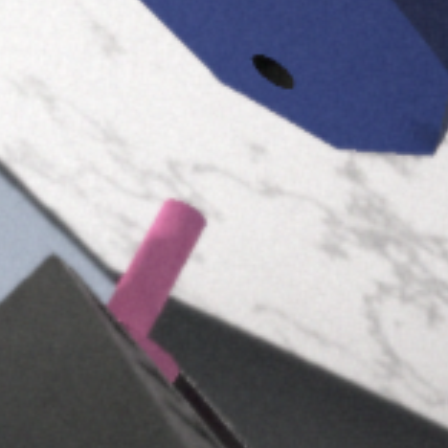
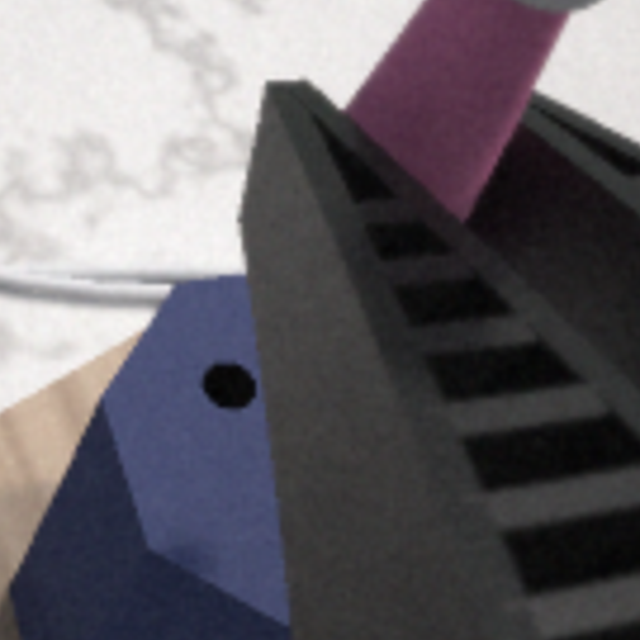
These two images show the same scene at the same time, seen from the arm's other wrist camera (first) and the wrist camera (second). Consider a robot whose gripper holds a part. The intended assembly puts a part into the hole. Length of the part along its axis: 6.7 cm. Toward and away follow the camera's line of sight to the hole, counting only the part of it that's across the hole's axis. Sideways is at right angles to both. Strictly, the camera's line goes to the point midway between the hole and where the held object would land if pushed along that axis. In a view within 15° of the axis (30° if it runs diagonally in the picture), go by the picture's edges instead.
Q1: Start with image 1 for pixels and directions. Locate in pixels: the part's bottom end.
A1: (186, 211)

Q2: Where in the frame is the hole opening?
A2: (273, 71)

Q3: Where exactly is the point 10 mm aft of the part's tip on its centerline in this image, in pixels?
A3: (137, 300)

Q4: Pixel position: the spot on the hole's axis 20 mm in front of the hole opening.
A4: (166, 223)

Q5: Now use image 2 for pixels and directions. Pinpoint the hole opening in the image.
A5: (229, 385)

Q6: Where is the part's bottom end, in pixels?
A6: (315, 295)

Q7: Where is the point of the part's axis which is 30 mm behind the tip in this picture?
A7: (446, 95)

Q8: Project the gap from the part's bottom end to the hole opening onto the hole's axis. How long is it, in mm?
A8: 18.7 mm

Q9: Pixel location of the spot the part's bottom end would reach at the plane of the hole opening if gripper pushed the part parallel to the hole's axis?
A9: (247, 415)

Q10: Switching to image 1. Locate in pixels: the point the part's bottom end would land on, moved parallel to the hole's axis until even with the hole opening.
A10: (287, 66)

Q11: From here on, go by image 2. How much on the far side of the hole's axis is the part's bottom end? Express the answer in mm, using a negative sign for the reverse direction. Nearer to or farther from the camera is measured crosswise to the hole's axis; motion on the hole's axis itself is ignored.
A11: -1.9

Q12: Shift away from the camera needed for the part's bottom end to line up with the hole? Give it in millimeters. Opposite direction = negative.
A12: 1.9

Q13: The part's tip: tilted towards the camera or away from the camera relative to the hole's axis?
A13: Away

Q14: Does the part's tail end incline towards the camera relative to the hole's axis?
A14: Yes
